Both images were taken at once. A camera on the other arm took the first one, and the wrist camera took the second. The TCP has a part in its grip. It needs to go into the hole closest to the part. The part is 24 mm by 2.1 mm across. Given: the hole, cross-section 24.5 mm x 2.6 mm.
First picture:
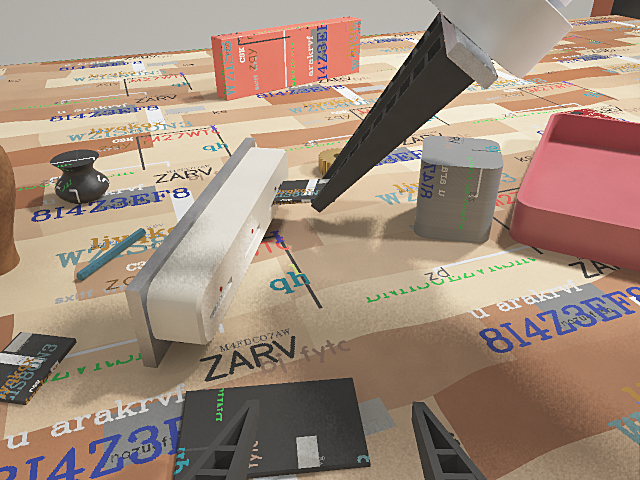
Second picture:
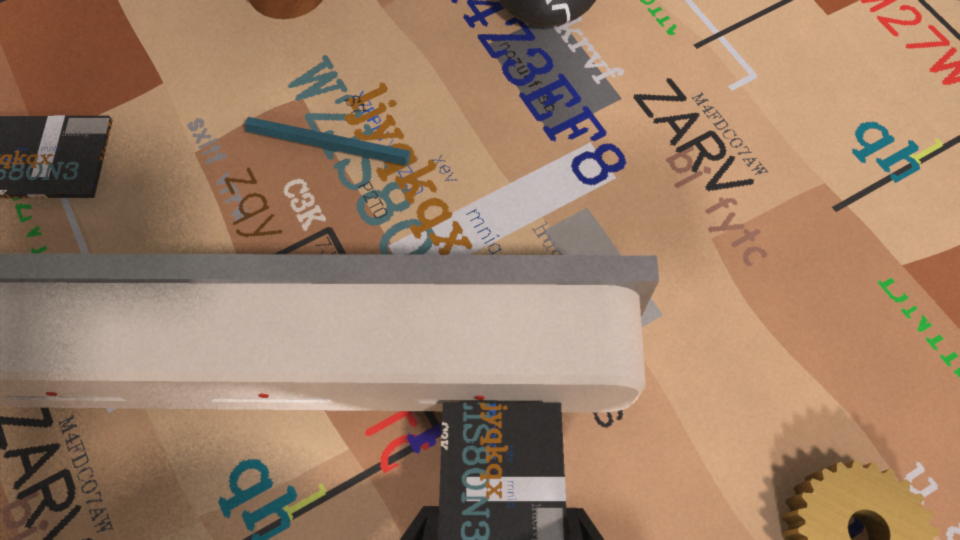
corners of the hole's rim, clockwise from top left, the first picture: (280, 184), (281, 188), (269, 209), (269, 205)

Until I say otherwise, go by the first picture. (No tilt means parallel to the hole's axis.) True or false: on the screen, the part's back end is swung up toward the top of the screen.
True

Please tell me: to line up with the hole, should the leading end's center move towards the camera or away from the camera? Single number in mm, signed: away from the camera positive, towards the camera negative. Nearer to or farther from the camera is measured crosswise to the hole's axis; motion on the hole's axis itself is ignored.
-3.8
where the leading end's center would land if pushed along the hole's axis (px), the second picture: (501, 402)
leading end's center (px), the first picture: (278, 192)
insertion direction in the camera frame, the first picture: [-0.99, -0.08, 0.15]
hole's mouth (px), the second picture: (480, 402)
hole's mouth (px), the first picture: (275, 196)

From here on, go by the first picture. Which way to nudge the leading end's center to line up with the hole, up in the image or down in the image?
down

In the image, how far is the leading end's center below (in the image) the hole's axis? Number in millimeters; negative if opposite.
-2.2
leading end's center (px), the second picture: (501, 404)

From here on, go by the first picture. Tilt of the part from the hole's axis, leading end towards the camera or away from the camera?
away

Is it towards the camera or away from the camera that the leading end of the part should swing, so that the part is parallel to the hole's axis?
towards
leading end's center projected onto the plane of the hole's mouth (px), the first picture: (277, 192)
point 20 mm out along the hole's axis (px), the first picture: (313, 199)
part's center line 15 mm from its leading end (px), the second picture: (502, 477)
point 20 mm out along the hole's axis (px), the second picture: (478, 503)
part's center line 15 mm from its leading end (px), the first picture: (305, 191)
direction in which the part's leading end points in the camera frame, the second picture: [0.01, -0.86, 0.51]

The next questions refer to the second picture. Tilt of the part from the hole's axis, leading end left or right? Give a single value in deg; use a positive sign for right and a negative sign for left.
-1
